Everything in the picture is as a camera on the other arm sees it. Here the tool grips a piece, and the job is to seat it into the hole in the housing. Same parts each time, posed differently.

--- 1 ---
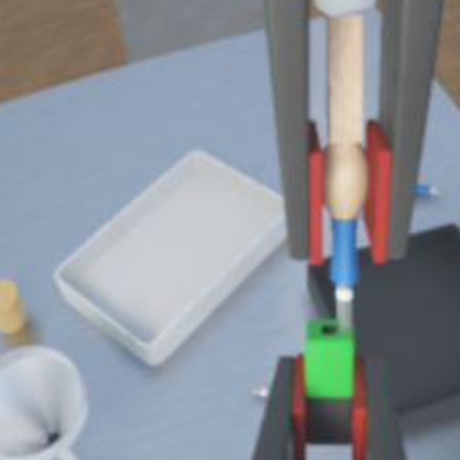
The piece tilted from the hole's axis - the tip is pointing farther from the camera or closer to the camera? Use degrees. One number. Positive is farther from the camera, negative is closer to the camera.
+0.6
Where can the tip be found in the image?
(344, 329)
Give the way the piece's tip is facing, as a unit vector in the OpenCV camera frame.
[0.01, 0.93, 0.37]
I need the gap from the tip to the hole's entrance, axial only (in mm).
0.2

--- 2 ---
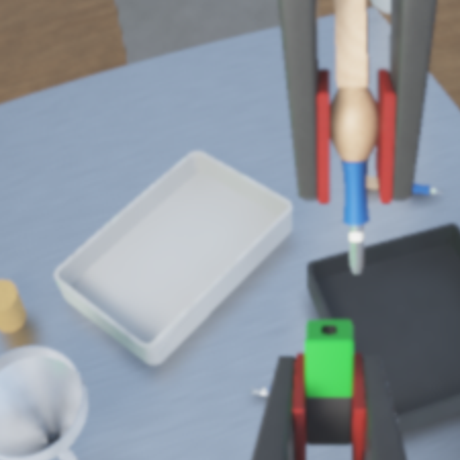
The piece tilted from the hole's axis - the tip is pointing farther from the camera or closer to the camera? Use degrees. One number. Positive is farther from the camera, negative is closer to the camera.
-0.8
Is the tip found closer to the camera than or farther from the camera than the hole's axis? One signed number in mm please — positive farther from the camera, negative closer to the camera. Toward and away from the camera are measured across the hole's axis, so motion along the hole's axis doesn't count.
+7.8
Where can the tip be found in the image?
(357, 272)
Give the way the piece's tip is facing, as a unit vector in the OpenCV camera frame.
[0.03, 0.94, 0.35]
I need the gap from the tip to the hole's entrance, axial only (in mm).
9.5

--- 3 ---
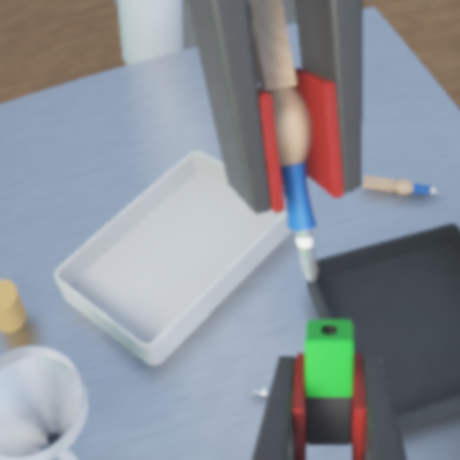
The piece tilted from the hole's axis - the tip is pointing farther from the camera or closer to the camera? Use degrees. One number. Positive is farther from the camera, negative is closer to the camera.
-2.6
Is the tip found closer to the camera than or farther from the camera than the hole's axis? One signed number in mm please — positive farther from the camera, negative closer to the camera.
+1.8
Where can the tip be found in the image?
(311, 279)
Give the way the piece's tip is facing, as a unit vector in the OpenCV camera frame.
[0.16, 0.93, 0.32]
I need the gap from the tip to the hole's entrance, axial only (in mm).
10.0

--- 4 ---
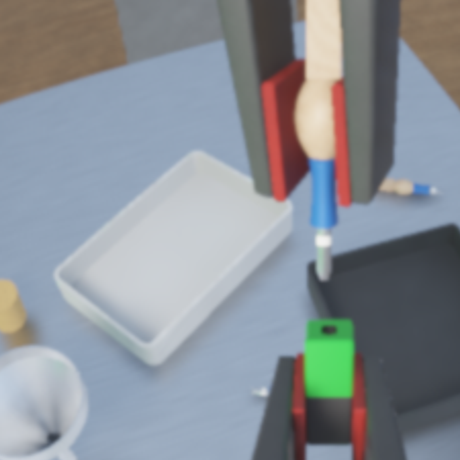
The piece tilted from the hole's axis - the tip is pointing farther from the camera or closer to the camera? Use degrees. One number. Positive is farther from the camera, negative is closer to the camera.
0.0
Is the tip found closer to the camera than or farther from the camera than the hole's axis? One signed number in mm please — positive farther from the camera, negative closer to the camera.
-2.6
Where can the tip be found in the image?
(324, 278)
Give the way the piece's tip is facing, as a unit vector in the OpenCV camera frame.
[0.00, 0.93, 0.36]
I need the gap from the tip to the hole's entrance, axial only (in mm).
11.8

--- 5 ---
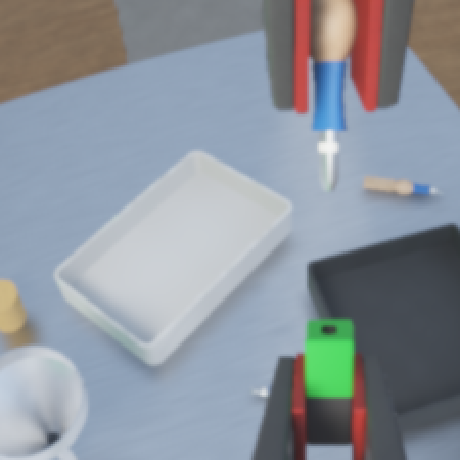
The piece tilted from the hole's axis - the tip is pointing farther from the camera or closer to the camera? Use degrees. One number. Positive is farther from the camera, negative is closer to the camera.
-6.9
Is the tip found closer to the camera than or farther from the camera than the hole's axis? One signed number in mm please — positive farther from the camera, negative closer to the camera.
-1.8
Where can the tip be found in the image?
(328, 190)
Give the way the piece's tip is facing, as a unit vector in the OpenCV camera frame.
[0.00, 0.97, 0.25]
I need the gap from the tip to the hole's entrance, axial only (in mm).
28.8

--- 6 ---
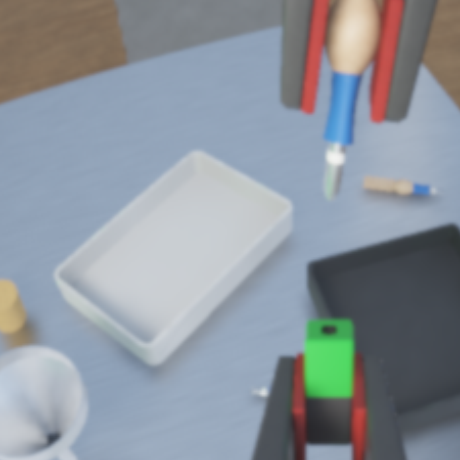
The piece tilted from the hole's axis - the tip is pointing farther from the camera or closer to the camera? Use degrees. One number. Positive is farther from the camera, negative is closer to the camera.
+1.2
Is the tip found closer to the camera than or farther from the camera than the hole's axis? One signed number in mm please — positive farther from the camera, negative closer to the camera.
-2.6
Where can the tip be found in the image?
(330, 198)
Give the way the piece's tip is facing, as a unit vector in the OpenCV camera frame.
[-0.13, 0.92, 0.38]
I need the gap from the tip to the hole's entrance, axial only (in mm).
27.4

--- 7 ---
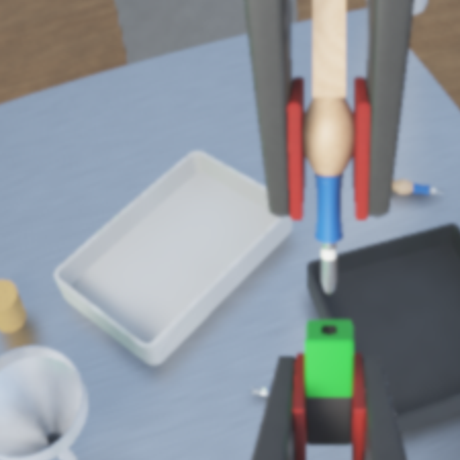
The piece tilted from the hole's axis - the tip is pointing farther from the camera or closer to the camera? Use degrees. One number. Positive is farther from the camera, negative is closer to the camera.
0.0
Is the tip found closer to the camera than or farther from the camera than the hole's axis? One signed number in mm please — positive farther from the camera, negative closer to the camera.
0.0
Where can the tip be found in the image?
(329, 290)
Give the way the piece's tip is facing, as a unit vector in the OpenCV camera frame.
[0.00, 0.93, 0.36]
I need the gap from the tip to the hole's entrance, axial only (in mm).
8.3
